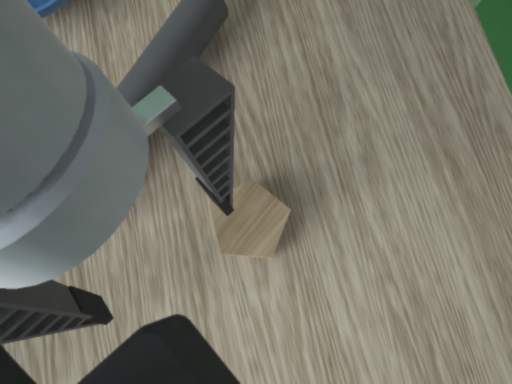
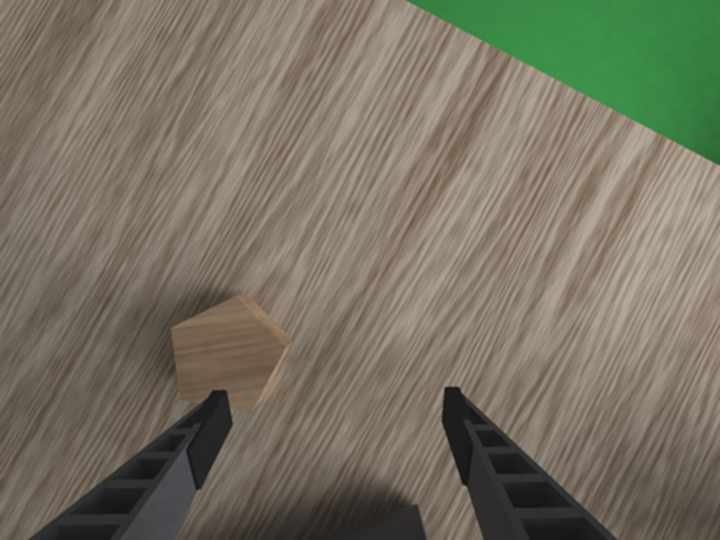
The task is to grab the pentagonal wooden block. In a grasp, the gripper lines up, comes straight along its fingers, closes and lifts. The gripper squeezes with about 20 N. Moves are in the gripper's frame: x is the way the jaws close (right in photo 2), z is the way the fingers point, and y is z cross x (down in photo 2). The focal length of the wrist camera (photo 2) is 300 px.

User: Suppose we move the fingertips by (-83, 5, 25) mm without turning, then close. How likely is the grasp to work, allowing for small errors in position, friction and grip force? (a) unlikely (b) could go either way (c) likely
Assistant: a

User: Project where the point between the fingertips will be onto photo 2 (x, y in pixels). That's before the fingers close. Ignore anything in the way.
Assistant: (171, 378)

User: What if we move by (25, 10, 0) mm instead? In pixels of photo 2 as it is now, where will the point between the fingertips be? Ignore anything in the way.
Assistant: (397, 423)

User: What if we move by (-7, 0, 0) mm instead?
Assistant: (319, 405)

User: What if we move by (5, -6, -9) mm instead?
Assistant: (347, 410)
